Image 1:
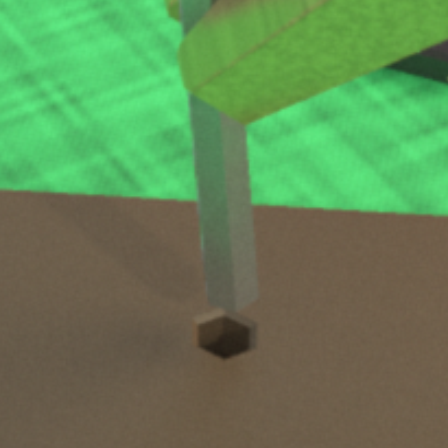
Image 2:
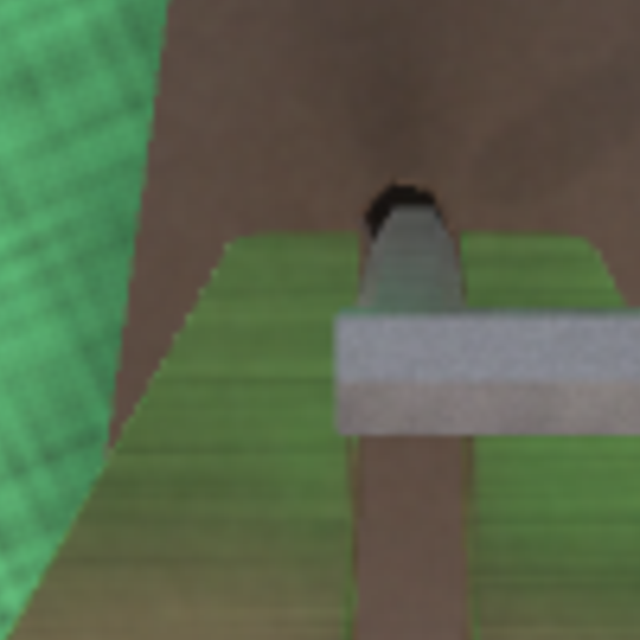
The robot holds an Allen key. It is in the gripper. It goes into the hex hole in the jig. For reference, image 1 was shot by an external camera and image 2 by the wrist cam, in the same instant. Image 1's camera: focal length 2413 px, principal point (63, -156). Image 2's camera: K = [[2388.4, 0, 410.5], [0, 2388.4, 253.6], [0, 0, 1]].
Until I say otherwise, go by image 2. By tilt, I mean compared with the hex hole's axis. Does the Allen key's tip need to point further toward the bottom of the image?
No

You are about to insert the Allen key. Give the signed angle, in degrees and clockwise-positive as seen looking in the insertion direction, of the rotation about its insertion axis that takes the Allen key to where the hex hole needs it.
+9°

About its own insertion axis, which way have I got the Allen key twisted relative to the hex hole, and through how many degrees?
Counterclockwise, through 9 degrees.

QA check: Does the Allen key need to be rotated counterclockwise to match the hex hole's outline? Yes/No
No
